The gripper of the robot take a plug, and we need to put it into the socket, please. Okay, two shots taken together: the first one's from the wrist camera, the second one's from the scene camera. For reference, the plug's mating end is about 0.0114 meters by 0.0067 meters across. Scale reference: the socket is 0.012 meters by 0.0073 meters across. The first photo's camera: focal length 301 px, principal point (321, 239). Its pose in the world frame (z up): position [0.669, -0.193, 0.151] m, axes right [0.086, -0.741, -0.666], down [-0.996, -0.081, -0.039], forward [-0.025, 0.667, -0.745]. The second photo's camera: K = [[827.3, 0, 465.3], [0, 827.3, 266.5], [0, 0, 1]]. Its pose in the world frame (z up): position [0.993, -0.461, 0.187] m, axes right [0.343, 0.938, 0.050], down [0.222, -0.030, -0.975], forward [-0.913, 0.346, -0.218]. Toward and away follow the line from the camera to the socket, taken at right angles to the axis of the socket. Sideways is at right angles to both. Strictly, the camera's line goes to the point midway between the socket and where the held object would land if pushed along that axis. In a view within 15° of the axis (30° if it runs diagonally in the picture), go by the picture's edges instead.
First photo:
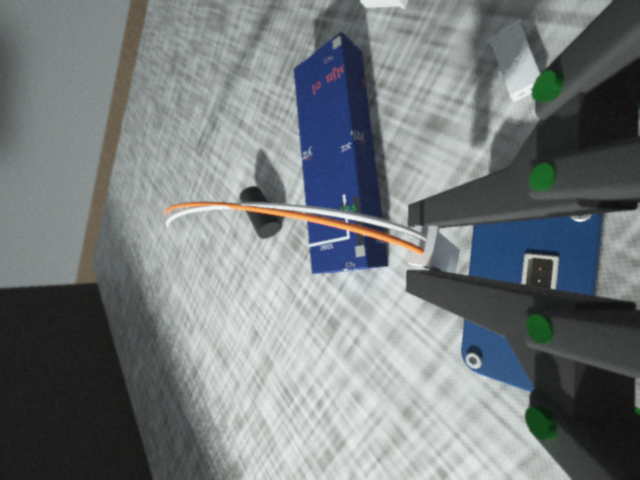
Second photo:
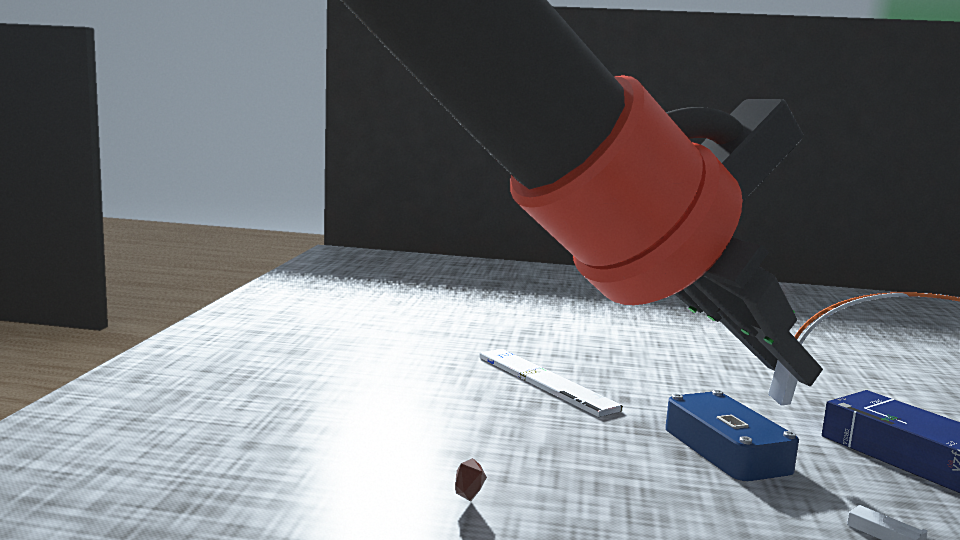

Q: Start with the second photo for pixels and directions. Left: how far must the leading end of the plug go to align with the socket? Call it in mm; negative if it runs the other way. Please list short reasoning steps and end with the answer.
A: Tip at (779, 399), socket at (732, 420)
Gap along the axis ≈ 9.8 mm
Pushed straight in, it lands at (776, 416)
Its miss has a component of 43.2 px right
Scale that way ≈ 2.0 px/mm
Offset = 43.2 / 2.0 = 21.6 mm
=> +21.6

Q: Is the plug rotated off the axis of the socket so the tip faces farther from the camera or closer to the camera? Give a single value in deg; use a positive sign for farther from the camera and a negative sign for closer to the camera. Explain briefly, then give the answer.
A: Tip at (779, 399)
10 mm back along its center line: (783, 383)
If it were straight, that would be at (781, 381)
The difference has a component of 1.1 px closer to the camera
At about 0.59 px/mm, that's 1.1 / 0.59 = 1.9 mm
Its back end leans asin(1.9 / 10) = 11° that way, so its tip points farther from the camera
=> +11

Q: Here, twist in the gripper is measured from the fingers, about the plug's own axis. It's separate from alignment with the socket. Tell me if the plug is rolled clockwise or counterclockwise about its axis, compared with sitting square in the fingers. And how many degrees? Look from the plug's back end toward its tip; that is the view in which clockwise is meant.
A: clockwise, 6°

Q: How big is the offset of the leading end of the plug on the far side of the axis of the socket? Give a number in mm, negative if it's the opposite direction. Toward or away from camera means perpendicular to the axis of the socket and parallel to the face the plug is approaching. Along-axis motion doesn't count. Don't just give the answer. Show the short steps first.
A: Tip at (779, 399), socket at (732, 420)
Gap along the axis ≈ 9.8 mm
Pushed straight in, it lands at (776, 416)
Its miss has a component of 11.8 px farther from the camera
Scale that way ≈ 0.67 px/mm
Offset = 11.8 / 0.67 = 17.6 mm
=> +17.6
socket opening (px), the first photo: (539, 275)
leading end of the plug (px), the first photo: (448, 262)
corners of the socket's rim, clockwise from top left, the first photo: (528, 256), (553, 259), (550, 294), (524, 290)
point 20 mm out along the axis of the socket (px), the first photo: (530, 278)
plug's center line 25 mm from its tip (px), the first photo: (426, 247)
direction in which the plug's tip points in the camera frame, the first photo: [0.61, 0.24, 0.76]
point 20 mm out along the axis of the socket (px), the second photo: (737, 384)
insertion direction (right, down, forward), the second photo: [-0.05, 0.97, 0.22]
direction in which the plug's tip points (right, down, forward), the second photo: [-0.09, 0.91, 0.42]
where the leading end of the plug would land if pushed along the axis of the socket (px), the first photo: (457, 261)
